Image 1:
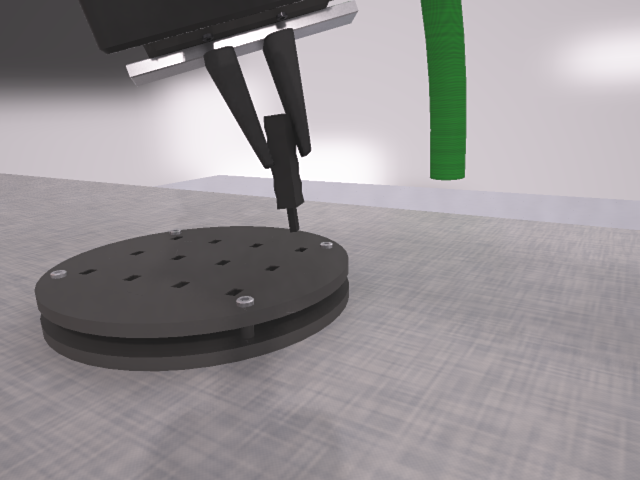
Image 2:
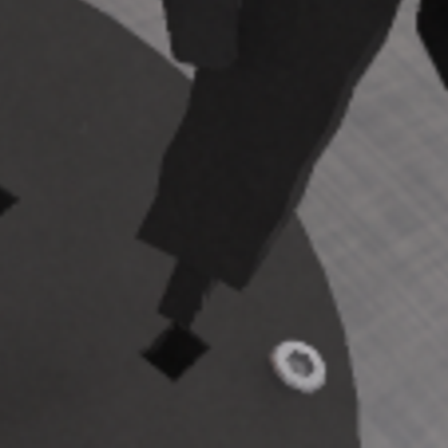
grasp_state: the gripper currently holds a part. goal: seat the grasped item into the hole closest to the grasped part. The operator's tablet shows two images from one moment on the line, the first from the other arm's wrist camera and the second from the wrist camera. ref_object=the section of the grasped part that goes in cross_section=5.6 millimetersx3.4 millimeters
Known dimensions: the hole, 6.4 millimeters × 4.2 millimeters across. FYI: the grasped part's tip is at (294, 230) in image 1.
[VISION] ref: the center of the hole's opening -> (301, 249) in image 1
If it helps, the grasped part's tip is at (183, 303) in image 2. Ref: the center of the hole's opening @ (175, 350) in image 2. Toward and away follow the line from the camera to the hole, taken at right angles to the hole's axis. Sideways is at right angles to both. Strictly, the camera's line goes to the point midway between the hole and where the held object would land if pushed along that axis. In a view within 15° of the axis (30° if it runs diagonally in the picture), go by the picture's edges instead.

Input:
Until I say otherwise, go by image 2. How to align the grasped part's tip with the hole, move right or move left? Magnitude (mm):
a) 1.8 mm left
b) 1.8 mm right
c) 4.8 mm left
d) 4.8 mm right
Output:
b
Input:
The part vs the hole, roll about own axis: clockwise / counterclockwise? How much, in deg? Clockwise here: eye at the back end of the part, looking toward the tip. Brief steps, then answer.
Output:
Across its tip, its midline runs from (167, 295) to (200, 312)
Matched to the hole, that would run from (169, 293) to (198, 313)
So it's rolled about 10° counterclockwise
=> Counterclockwise, 10°
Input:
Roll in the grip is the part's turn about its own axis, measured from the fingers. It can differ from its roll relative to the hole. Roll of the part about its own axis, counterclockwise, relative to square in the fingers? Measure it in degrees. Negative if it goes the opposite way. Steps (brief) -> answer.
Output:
Across its tip, its midline runs from (167, 295) to (200, 312)
Square in the fingers, that would run from (166, 301) to (201, 306)
So it's rolled about 27° clockwise
=> -27
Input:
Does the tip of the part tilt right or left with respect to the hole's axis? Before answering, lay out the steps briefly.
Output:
Tip at (183, 303)
30 mm back along its center line: (288, 69)
If it were straight, that would be at (326, 92)
The difference has a component of 44.9 px left
At about 13.77 px/mm, that's 44.9 / 13.77 = 3.3 mm
Its back end leans asin(3.3 / 30) = 6° that way, so its tip points right
=> Right
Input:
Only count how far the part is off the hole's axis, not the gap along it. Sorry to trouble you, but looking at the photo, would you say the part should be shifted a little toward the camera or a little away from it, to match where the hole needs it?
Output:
away
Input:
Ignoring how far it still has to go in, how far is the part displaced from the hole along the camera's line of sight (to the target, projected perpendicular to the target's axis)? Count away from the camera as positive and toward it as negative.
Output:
-3.0 mm
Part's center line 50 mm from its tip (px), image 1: (279, 127)
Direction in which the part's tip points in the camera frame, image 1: [0.13, 0.96, 0.23]
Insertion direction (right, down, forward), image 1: [0.03, 0.96, 0.26]
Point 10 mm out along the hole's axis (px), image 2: (211, 297)
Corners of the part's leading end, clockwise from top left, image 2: (179, 278), (211, 294), (188, 330), (155, 313)
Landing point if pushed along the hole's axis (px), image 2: (147, 359)
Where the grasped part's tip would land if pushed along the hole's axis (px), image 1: (295, 251)
